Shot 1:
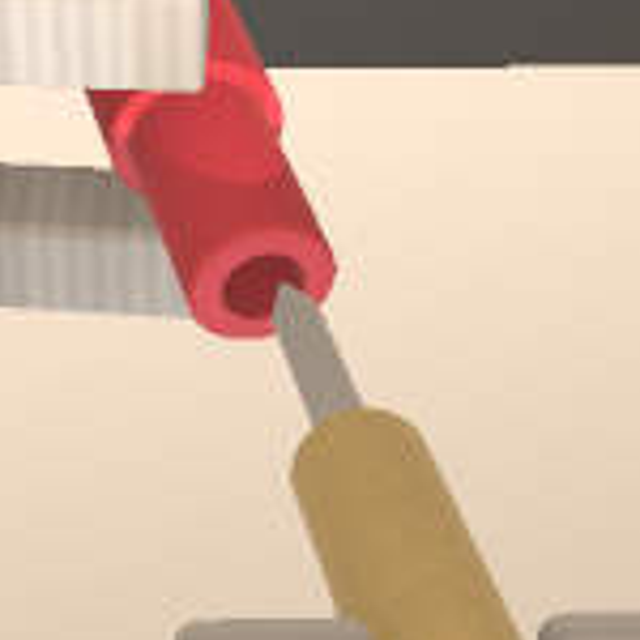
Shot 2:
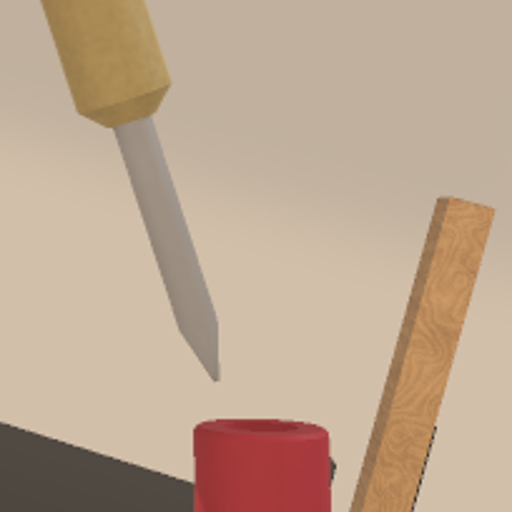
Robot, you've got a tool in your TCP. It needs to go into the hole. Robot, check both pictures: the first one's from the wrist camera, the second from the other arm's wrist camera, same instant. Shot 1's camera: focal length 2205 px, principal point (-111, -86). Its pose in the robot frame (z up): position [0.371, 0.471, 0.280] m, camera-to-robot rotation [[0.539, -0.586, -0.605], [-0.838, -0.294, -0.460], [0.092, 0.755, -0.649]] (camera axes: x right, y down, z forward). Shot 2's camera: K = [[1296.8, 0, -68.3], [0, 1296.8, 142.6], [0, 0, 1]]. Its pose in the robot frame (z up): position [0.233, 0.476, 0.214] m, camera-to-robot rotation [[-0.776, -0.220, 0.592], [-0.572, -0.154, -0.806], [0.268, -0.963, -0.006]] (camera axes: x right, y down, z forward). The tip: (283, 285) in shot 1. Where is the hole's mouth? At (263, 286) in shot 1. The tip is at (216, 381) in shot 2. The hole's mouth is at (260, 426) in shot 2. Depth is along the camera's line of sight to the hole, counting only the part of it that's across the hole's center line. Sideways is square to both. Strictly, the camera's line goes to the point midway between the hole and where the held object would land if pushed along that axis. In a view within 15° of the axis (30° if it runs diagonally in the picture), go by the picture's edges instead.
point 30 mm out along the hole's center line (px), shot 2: (253, 81)
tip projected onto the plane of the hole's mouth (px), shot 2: (217, 426)
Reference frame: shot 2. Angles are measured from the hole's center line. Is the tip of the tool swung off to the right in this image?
Yes.
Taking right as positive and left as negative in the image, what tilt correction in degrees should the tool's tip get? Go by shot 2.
-16°
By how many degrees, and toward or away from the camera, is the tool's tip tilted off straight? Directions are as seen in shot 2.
11 degrees, away from the camera.
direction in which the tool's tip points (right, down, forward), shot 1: [-0.01, -0.27, 0.96]
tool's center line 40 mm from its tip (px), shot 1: (418, 607)
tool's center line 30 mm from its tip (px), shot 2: (109, 51)
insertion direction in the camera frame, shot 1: [-0.16, -0.54, 0.83]
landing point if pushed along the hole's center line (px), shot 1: (266, 249)
